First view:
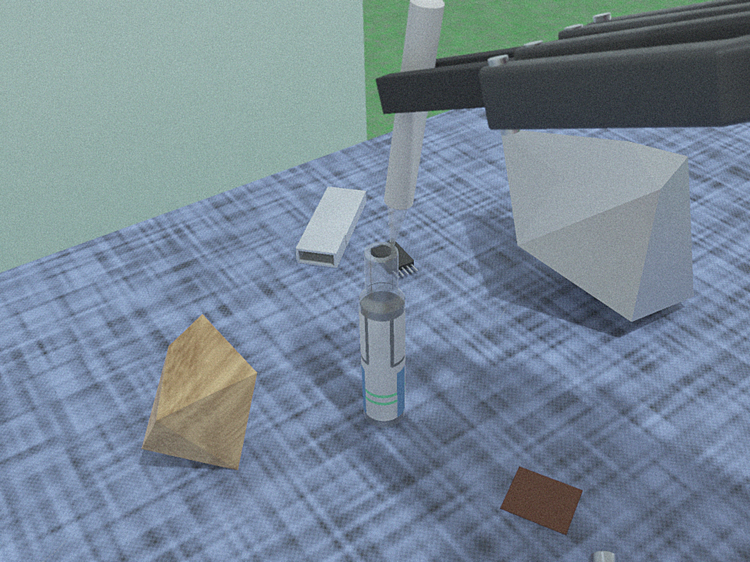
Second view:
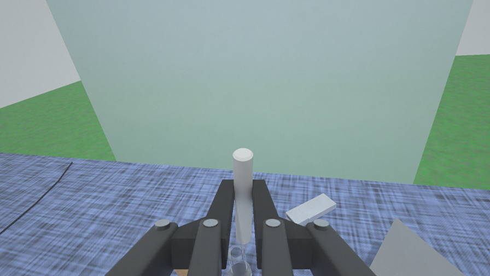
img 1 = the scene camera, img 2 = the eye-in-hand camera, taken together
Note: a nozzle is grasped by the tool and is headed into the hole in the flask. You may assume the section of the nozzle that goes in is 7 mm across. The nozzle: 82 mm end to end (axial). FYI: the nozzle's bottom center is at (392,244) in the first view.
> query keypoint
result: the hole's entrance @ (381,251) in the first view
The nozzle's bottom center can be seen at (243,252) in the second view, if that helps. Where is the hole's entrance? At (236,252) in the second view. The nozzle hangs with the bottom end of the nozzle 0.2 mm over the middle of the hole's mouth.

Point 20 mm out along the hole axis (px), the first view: (380,200)
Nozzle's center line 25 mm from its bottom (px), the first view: (401,180)
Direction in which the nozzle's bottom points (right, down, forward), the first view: [-0.10, 0.78, 0.62]
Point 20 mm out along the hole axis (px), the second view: (232,231)
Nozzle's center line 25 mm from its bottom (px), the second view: (243,229)
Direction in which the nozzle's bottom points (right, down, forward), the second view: [0.00, 0.83, 0.56]
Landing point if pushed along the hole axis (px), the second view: (243,252)
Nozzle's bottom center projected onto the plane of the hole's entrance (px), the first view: (392,245)

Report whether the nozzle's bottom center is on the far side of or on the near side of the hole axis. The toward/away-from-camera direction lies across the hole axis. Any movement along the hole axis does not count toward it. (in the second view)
Near side

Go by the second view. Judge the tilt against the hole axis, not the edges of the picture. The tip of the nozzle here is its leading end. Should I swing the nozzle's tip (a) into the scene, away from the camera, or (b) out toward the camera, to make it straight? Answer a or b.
b

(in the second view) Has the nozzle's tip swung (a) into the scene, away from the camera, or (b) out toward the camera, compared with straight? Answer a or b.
a

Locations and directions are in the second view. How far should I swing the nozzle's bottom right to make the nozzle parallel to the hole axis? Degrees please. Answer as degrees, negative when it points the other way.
+4

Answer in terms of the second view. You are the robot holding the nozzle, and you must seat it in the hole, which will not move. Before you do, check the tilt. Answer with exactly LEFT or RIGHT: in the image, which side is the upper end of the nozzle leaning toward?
RIGHT
